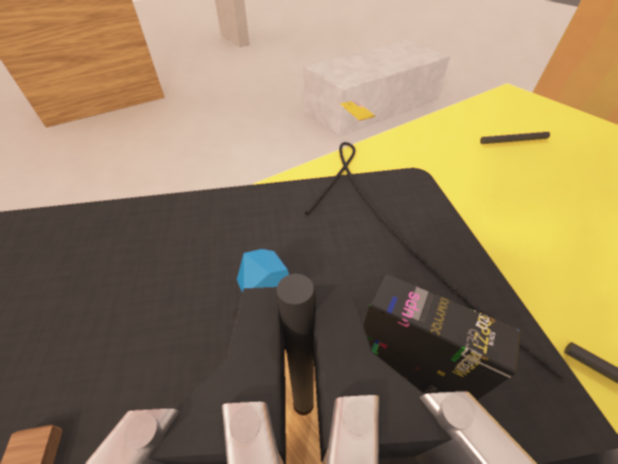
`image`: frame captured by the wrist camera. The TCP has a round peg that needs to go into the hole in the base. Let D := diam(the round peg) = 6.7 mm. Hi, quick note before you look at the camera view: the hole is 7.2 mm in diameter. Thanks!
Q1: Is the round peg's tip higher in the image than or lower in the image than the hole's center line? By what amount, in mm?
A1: 0 mm
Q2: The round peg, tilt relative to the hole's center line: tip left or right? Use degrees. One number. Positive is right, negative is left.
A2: 1
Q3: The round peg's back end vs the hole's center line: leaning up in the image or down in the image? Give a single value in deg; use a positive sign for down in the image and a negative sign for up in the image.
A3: -2
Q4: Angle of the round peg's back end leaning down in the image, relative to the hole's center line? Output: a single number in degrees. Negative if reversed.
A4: -2
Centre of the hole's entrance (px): [303, 403]
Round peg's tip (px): [303, 400]
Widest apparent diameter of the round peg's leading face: 22 px
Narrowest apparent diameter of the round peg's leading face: 20 px
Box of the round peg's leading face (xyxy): [293, 389, 313, 411]
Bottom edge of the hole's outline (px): [303, 415]
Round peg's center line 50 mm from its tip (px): [297, 324]
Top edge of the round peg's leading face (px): [303, 389]
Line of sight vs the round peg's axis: 17°
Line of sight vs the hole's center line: 14°
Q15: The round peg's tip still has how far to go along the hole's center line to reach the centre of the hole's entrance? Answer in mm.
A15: Can't tell exactly when looking along the axis: roughly 0 to 11 mm. A look from the side would help.
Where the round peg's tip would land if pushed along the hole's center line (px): [303, 403]
